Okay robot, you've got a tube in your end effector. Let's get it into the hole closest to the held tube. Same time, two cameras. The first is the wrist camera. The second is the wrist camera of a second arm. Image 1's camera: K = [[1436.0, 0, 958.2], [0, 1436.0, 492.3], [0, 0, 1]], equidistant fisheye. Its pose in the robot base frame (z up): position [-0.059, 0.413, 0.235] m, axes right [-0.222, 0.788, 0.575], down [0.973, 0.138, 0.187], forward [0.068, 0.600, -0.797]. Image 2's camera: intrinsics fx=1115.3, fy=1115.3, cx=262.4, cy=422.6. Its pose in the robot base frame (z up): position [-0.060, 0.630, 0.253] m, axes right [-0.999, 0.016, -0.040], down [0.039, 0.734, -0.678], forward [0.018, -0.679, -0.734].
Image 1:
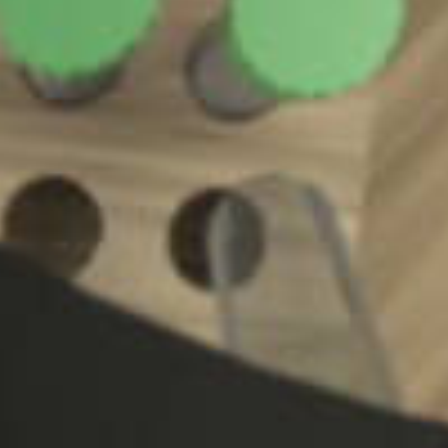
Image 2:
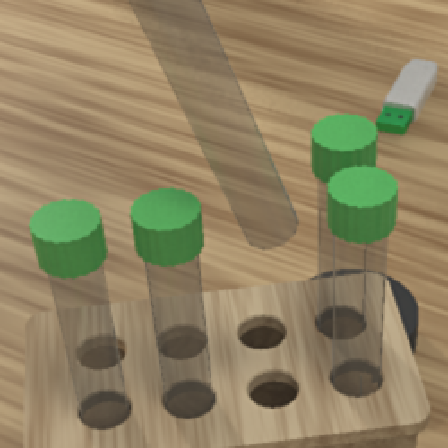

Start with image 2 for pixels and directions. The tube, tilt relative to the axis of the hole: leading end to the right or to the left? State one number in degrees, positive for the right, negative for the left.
18
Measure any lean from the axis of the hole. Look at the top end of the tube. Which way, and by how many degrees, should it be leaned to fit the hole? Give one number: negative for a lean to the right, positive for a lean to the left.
-18°
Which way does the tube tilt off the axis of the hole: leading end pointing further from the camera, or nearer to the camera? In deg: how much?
further, 1 degree
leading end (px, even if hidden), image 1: (272, 234)
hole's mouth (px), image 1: (219, 240)
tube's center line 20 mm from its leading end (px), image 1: (292, 318)
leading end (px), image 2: (273, 232)
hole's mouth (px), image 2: (273, 388)
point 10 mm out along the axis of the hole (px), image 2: (272, 359)
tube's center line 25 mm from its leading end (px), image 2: (231, 142)
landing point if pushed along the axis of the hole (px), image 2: (280, 387)
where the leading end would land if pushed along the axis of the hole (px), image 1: (219, 226)
